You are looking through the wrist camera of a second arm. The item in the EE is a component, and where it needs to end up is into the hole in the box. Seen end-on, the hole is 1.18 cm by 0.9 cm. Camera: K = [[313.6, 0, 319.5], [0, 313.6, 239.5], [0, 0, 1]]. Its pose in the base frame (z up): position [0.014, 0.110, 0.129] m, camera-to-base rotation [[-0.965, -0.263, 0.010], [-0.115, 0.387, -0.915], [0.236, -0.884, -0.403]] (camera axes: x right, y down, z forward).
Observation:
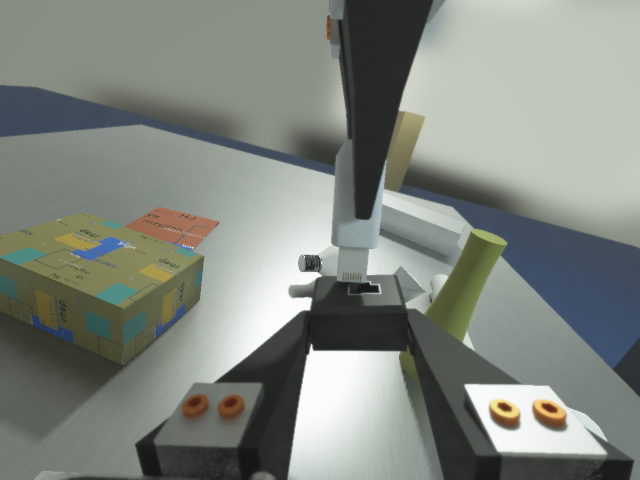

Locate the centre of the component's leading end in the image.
(351, 279)
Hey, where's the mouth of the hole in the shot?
(364, 289)
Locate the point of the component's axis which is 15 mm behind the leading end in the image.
(353, 244)
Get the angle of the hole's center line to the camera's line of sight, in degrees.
59 degrees
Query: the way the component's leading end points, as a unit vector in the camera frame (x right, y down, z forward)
[-0.05, 0.97, 0.25]
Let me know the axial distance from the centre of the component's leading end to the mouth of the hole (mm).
1 mm
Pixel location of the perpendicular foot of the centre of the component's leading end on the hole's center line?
(364, 286)
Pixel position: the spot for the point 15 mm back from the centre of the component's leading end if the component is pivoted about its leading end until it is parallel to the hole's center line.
(349, 246)
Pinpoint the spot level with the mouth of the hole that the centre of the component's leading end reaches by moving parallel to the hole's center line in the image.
(351, 282)
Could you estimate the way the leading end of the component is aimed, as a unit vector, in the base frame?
[-0.20, 0.15, -0.97]
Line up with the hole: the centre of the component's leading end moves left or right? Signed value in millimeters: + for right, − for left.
+5
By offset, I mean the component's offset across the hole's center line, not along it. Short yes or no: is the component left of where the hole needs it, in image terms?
Yes
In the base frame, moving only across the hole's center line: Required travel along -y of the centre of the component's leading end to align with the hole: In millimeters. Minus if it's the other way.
-6
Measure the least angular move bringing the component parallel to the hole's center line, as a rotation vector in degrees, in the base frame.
[-8, 6, 3]
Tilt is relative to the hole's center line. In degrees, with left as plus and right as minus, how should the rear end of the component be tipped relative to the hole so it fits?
+7°
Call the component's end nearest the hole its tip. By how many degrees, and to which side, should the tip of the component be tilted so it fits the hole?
7° to the right
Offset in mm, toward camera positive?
-6 mm
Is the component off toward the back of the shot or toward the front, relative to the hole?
Toward the back
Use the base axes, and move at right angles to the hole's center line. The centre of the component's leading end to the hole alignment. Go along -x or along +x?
-x
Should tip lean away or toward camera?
away
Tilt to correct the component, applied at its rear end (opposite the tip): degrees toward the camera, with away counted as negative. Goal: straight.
8°
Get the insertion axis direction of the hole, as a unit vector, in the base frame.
[-0.32, 0.01, -0.95]
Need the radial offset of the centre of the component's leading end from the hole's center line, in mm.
8 mm
